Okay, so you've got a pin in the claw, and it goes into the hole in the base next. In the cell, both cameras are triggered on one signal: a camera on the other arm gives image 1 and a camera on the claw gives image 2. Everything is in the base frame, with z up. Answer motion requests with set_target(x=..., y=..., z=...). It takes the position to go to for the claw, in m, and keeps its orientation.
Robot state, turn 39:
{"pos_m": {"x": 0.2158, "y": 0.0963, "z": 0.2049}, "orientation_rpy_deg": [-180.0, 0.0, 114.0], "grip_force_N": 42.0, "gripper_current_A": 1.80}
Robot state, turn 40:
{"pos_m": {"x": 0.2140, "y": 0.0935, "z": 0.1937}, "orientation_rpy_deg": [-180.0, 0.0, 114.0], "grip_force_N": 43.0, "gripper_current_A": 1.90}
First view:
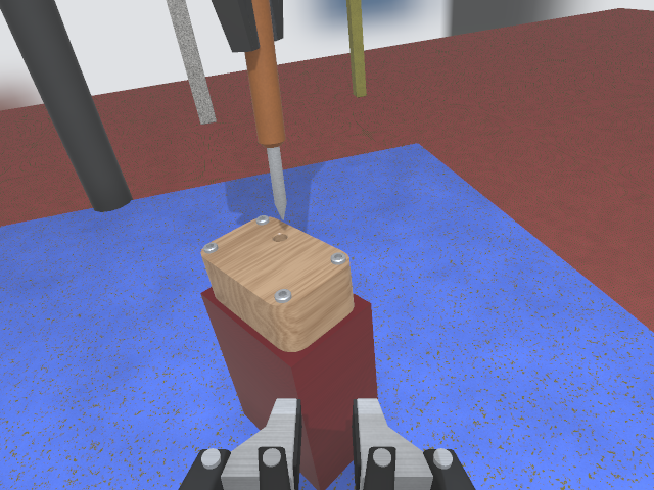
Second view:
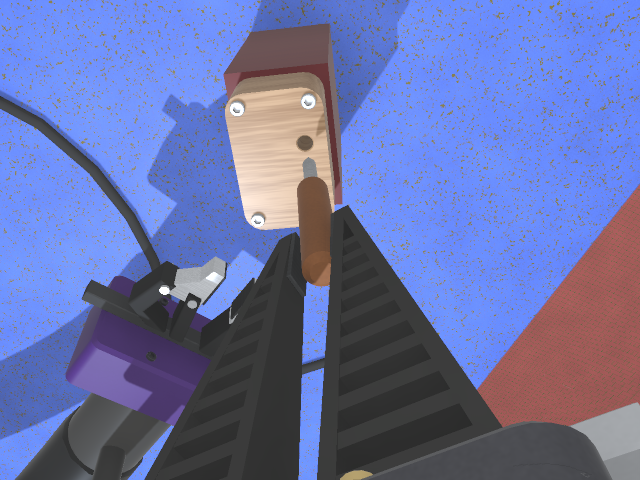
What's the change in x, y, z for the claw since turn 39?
{"x": -0.0018, "y": -0.0028, "z": -0.0112}
